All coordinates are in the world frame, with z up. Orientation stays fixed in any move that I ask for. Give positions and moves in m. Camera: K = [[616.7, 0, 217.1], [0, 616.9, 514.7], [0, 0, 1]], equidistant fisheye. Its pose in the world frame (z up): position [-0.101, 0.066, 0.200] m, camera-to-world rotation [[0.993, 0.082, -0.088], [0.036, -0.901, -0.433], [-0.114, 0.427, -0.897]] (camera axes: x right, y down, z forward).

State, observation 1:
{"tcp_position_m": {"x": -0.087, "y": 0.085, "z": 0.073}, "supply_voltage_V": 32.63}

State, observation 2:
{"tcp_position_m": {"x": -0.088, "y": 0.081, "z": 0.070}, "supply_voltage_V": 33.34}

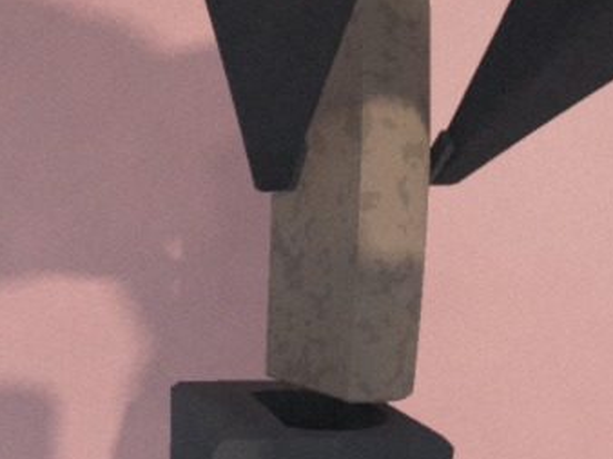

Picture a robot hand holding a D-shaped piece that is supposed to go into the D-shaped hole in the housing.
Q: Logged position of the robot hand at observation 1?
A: {"x": -0.087, "y": 0.085, "z": 0.073}
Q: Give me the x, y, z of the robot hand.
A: {"x": -0.088, "y": 0.081, "z": 0.070}
